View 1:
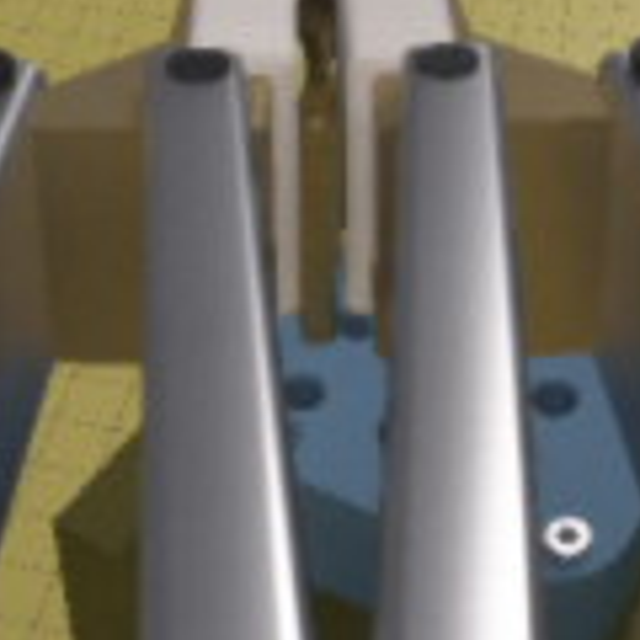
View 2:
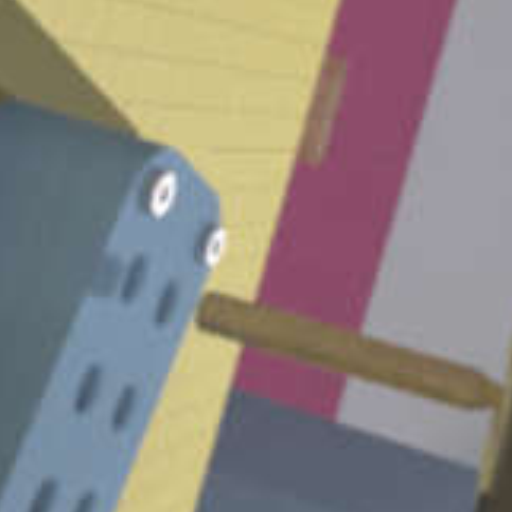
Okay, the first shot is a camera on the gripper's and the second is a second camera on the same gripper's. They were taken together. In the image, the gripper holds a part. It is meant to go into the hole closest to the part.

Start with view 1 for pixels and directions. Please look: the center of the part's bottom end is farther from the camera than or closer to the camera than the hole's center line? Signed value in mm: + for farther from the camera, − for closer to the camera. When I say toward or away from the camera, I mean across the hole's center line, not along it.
+2.0
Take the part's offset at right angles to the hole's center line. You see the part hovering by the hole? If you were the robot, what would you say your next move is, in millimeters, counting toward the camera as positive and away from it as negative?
+2.0 mm
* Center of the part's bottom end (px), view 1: [318, 334]
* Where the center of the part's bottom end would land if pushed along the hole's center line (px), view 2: [140, 289]
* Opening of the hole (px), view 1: [301, 391]
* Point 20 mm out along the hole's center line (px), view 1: [301, 263]
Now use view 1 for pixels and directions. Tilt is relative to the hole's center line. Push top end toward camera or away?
toward
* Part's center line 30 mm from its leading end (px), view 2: [473, 390]
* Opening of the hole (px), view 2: [135, 278]
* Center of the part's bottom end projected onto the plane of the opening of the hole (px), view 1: [318, 377]
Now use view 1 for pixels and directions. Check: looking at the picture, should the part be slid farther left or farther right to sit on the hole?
Farther left
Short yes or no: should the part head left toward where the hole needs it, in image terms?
Yes
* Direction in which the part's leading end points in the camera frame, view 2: [-0.95, -0.26, 0.14]
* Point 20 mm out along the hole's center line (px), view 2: [311, 336]
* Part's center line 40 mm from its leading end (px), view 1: [315, 29]
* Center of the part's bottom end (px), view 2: [201, 309]
